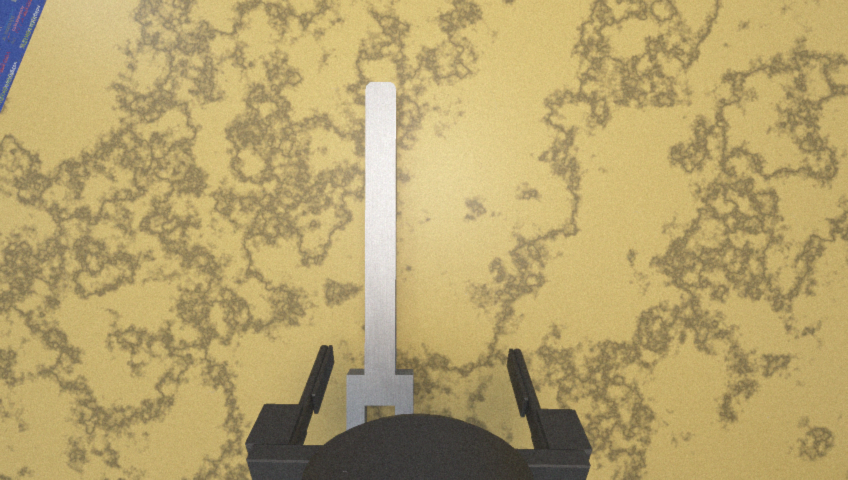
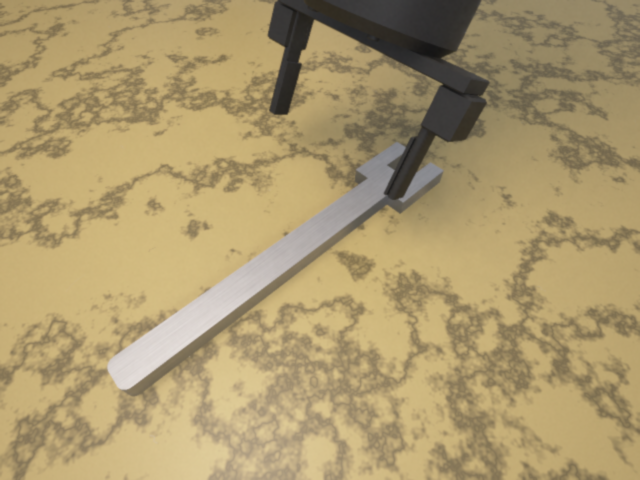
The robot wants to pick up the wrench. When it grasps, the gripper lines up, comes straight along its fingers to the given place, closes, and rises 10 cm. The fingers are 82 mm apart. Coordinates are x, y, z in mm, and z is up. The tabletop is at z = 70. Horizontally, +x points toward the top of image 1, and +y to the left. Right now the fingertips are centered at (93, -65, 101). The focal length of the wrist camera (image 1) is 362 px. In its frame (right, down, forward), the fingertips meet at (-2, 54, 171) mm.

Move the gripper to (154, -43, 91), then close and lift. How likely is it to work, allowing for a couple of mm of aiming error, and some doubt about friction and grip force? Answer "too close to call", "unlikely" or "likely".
unlikely

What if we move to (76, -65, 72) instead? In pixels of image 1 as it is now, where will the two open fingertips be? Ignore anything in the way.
(346, 367) and (495, 370)

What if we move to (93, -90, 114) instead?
(383, 362) and (570, 365)

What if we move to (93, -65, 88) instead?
(340, 345) and (501, 348)
